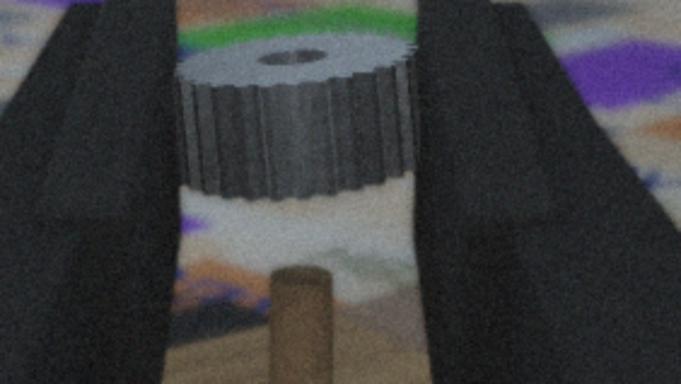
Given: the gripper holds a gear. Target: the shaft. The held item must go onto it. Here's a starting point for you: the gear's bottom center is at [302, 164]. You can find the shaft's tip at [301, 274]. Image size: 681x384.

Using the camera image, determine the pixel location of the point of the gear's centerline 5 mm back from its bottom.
[297, 104]
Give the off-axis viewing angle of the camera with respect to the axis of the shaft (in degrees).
72
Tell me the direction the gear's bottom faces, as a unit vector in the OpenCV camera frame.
[0.09, 0.99, 0.06]
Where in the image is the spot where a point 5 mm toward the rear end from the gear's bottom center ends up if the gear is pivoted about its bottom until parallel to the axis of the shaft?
[303, 104]
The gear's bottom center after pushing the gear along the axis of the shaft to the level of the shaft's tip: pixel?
[302, 274]
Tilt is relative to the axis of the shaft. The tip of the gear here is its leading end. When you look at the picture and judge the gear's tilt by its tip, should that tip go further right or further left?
The tip should go further left.
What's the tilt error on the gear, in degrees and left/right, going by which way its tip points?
6° right
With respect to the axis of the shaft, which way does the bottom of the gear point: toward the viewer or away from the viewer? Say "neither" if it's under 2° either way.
neither
